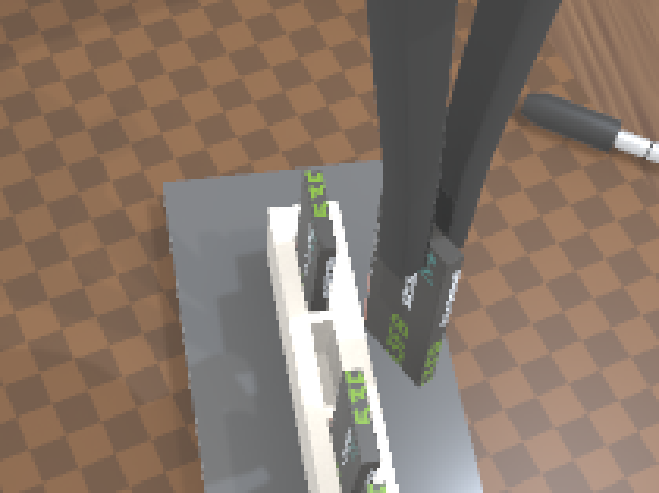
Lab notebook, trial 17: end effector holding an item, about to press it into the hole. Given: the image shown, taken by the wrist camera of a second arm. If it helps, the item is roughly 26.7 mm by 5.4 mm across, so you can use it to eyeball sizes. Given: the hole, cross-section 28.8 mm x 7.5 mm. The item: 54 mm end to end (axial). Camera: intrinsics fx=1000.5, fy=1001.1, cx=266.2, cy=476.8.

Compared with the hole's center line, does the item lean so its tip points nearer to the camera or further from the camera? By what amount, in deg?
6.1° nearer
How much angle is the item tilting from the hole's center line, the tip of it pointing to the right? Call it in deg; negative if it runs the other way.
3.8
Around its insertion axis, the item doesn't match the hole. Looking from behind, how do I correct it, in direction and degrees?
Clockwise by 25.2°
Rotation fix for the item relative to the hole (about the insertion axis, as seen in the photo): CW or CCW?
CW
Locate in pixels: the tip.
(397, 351)
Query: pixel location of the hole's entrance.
(329, 362)
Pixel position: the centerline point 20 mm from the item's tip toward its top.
(405, 309)
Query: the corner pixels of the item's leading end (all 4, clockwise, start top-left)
(362, 324), (377, 316), (432, 379), (417, 387)
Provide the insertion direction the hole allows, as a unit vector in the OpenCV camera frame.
[-0.03, 0.35, 0.94]
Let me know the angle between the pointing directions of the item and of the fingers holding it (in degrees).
0.0
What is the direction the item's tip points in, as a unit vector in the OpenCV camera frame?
[0.00, 0.46, 0.89]
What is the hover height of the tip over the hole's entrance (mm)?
10.2
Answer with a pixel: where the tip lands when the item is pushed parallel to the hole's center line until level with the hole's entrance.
(391, 367)
